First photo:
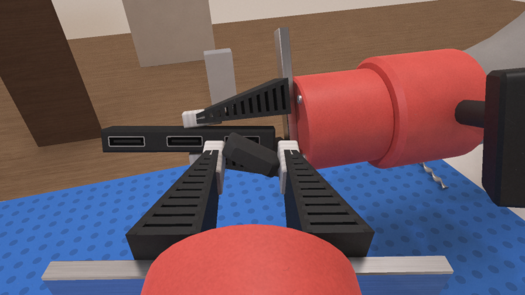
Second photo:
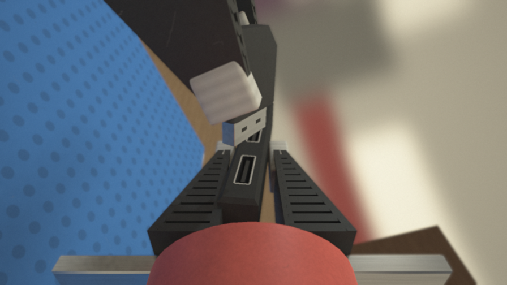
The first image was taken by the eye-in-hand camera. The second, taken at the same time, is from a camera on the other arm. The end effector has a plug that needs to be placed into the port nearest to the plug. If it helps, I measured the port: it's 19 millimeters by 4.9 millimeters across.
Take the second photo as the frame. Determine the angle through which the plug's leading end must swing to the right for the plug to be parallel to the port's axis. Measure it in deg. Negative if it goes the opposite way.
0
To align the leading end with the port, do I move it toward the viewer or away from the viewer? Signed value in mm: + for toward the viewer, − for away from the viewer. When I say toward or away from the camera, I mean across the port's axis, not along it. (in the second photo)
-5.2
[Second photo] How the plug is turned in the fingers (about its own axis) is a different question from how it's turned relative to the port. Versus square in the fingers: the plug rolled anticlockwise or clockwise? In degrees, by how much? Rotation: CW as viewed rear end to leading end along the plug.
Clockwise, 26°
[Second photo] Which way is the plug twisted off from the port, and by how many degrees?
Clockwise, 26°
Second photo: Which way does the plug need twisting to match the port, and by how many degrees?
Counterclockwise, 26°
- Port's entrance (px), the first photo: (242, 141)
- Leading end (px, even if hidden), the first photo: (251, 146)
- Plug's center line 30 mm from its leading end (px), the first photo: (251, 159)
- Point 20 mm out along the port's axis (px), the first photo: (240, 148)
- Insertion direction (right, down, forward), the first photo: [-0.03, -0.19, 0.98]
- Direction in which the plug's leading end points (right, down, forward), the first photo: [-0.03, -0.19, 0.98]
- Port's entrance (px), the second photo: (245, 168)
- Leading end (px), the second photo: (245, 134)
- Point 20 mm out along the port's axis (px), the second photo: (246, 118)
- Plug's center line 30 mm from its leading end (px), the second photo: (246, 39)
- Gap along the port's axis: 16.3 mm
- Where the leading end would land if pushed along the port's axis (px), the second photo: (244, 176)
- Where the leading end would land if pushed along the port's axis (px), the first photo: (251, 140)
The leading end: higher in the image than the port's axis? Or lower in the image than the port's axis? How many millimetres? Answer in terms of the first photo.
Higher, 0.4 mm
